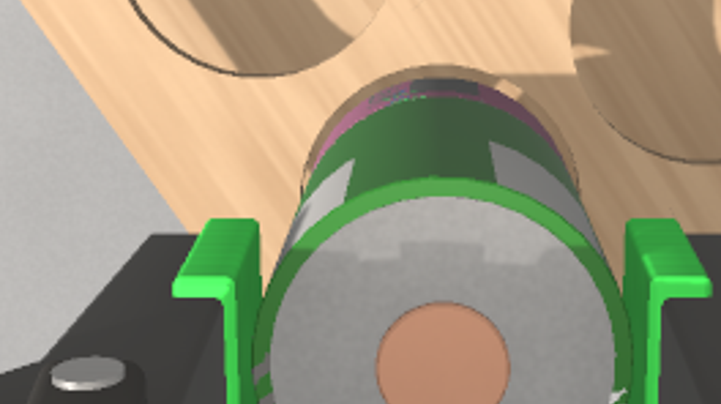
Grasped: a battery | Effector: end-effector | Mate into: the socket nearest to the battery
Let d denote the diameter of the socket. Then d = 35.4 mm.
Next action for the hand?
It's lined up and straight, so slide it straight in.
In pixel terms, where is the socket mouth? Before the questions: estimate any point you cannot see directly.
(440, 203)
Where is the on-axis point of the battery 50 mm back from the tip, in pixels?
(442, 326)
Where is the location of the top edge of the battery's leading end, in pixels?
(439, 76)
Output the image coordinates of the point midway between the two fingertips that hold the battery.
(442, 332)
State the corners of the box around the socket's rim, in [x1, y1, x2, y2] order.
[300, 64, 579, 337]
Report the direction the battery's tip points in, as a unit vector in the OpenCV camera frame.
[-0.01, -0.21, 0.98]
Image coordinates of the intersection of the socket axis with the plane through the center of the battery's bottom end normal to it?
(440, 207)
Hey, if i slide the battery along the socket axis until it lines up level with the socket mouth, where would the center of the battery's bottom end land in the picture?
(439, 204)
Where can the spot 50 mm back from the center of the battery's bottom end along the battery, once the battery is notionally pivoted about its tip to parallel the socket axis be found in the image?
(438, 324)
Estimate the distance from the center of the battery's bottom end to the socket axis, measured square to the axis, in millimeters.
0 mm
